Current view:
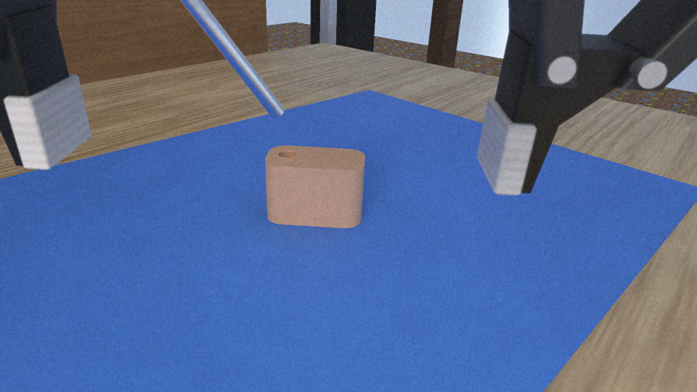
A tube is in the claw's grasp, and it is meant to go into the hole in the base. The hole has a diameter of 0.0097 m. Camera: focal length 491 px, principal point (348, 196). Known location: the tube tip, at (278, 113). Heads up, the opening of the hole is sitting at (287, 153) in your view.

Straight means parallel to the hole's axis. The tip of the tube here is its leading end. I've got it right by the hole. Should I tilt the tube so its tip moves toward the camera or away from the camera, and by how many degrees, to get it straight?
Tip toward the camera, 10°
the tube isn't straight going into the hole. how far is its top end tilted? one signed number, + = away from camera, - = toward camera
-10°
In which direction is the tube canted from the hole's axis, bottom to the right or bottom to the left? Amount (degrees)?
Right, 34 degrees
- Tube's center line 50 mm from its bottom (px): (219, 37)
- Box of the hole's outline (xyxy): [278, 150, 295, 157]
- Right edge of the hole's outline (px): (295, 153)
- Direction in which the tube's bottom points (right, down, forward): [0.50, 0.65, 0.57]
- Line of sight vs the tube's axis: 67 degrees
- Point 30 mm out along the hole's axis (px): (286, 102)
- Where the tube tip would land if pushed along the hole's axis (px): (279, 153)
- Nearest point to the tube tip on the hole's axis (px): (286, 113)
